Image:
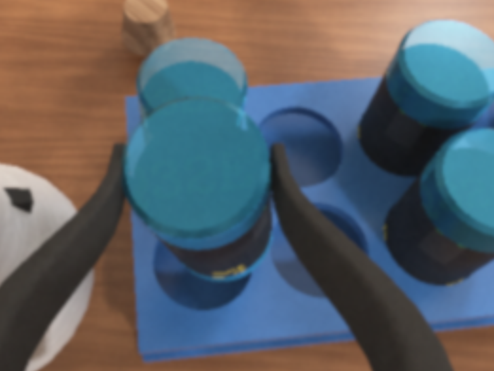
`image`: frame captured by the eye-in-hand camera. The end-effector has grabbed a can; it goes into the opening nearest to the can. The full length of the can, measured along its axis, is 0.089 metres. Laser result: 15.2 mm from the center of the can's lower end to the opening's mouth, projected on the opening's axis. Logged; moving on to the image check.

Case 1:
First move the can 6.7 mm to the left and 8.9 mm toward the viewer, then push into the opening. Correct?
No. Swing the can's tail end 7° to the right and 8° away from the viewer, pivoting on its leading end. Then make that move, and push it straight in.
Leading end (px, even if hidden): [221, 230]
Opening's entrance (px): [203, 259]
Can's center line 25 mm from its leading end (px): [215, 216]
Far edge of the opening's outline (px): [208, 212]
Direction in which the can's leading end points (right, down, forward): [0.13, 0.35, 0.93]
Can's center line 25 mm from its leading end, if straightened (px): [224, 208]
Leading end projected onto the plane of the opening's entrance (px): [220, 242]
